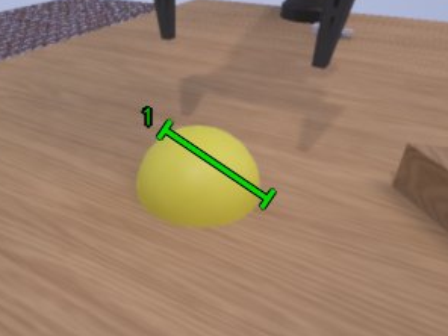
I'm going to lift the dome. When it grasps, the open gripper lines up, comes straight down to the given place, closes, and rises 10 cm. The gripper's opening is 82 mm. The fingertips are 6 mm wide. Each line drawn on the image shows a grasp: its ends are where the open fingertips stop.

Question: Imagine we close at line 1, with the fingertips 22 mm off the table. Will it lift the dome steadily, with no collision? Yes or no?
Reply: No
